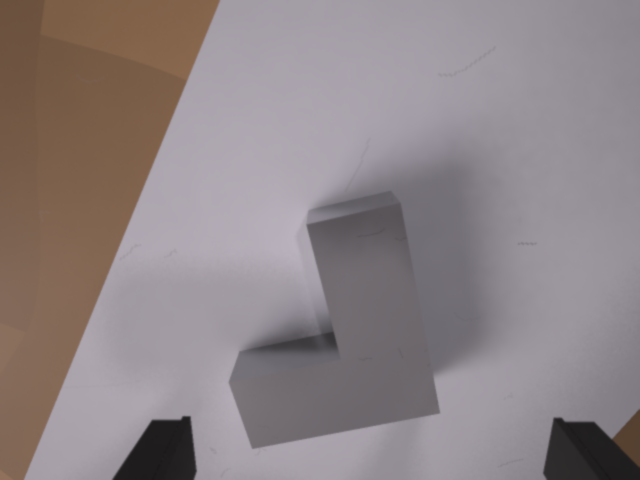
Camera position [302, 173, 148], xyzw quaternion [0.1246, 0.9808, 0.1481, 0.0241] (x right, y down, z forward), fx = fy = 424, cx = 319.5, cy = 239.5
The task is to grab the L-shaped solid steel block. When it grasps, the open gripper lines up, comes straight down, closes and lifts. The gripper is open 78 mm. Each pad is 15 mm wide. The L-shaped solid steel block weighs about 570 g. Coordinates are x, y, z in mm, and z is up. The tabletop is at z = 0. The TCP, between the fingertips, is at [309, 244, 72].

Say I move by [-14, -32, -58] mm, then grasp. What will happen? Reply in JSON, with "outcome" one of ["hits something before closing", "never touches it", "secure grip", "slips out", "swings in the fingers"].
{"outcome": "swings in the fingers"}
